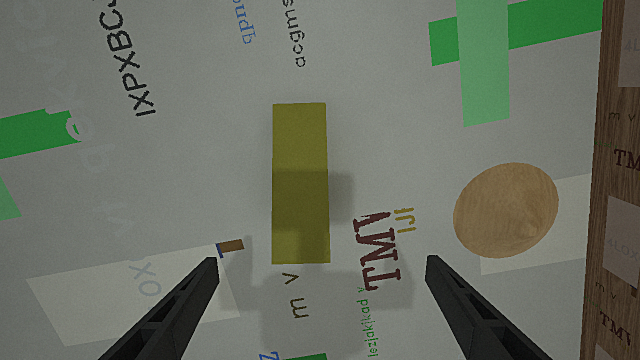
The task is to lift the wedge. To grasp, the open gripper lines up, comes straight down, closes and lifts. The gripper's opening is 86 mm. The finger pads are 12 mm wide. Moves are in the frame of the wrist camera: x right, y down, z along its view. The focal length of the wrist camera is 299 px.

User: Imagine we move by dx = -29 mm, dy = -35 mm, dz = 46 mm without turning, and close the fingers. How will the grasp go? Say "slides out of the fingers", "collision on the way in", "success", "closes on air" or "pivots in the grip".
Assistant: success

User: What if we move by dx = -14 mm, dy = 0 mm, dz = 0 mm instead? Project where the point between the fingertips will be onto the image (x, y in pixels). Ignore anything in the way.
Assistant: (287, 268)

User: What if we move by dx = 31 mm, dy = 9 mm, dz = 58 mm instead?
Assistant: (372, 254)

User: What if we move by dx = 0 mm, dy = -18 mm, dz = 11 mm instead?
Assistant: (321, 221)

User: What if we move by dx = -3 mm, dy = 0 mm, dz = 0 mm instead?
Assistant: (313, 268)

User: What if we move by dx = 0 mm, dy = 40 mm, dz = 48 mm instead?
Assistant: (321, 313)

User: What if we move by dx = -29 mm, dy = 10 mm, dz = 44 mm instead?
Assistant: (270, 263)

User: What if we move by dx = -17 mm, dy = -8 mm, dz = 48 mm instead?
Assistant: (291, 230)
